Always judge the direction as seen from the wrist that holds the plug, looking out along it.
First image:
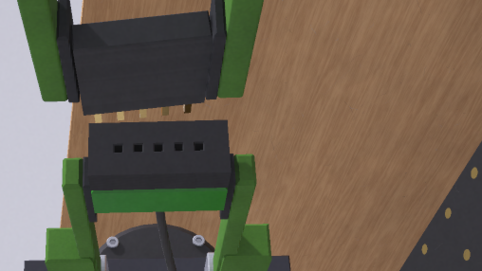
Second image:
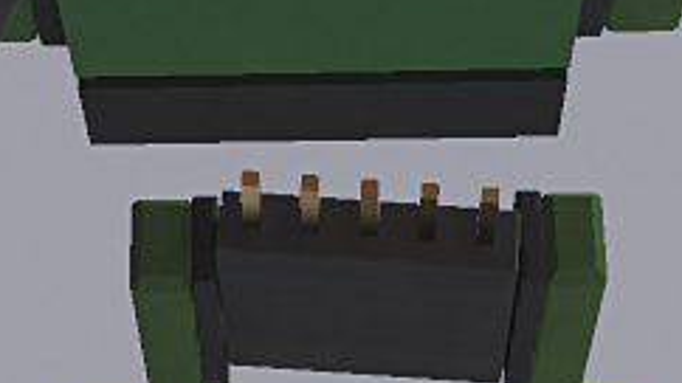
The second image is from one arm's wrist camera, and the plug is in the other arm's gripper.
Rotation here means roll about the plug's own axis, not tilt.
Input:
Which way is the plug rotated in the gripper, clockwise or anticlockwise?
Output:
anticlockwise
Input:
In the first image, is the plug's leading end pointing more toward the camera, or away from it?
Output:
away
